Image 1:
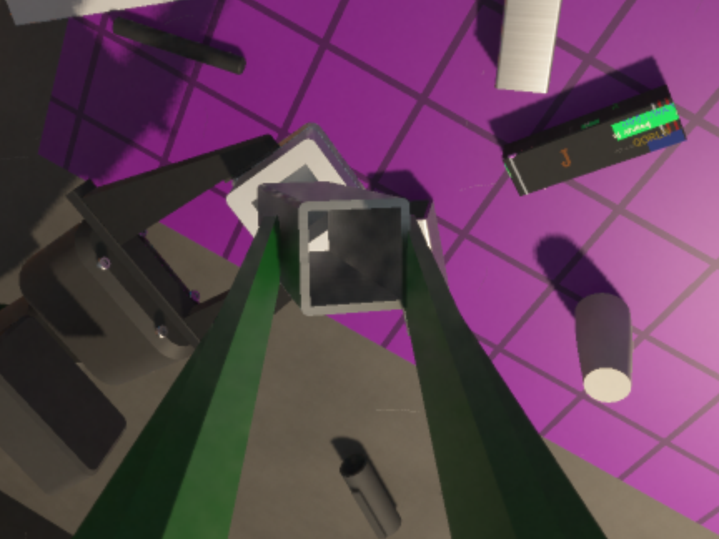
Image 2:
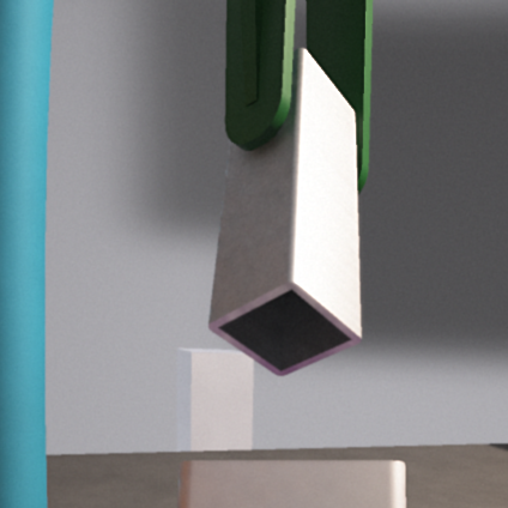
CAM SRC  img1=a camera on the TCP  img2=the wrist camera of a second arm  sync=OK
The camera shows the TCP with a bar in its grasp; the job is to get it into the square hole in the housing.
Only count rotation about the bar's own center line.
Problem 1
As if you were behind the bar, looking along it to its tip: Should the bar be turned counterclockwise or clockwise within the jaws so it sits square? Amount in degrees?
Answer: clockwise, 1°
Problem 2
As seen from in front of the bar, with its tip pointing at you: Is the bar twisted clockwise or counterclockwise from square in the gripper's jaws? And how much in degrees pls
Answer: clockwise, 1°
